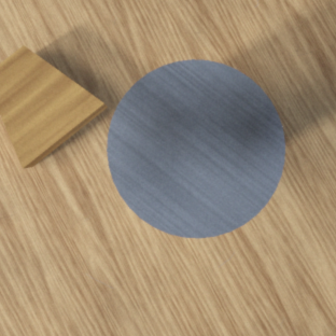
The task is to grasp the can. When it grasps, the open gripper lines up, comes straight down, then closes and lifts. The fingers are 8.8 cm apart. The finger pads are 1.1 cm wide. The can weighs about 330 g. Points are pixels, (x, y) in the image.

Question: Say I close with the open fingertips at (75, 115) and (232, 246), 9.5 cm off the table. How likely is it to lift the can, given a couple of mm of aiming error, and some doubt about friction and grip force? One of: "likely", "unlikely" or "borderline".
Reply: borderline
